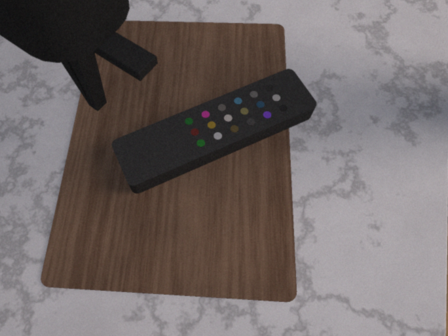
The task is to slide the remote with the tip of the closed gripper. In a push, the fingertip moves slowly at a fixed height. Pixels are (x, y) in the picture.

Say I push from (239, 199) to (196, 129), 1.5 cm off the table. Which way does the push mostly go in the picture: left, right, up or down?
up

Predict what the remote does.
It slides, and turns clockwise by about 20° (seen from above).
